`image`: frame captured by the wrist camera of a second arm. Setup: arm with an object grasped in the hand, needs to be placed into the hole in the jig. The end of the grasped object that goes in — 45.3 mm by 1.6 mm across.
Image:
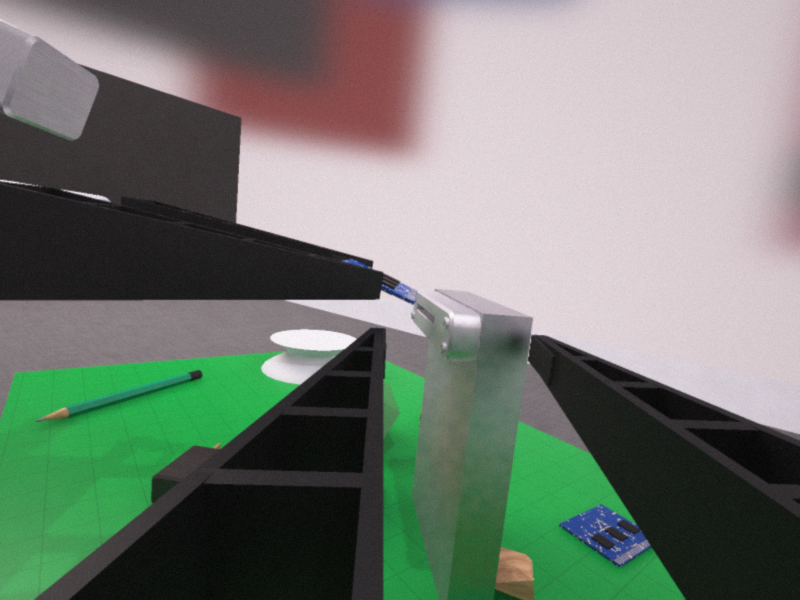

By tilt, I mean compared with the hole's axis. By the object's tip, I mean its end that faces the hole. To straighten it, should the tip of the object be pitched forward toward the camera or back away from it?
The tip should be pitched back away from the camera.
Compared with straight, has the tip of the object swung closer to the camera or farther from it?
closer
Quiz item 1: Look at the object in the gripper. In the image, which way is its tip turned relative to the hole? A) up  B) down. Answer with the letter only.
B
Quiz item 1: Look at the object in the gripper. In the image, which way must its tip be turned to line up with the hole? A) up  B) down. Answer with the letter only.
A
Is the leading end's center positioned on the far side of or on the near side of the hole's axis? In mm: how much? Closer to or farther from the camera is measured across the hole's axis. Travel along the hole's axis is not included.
Hard to tell from this view: somewhere between 31.0 mm to the near side and 20.0 mm to the near side. A closer look or another angle would help.
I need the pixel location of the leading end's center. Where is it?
x=415, y=297
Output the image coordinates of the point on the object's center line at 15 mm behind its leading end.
x=386, y=283
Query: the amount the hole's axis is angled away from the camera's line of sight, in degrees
78 deg
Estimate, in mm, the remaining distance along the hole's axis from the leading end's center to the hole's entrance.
9.6 mm
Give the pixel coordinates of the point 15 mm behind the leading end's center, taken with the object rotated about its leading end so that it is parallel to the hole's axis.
x=383, y=294
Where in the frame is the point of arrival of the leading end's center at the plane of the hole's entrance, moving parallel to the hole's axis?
x=436, y=298
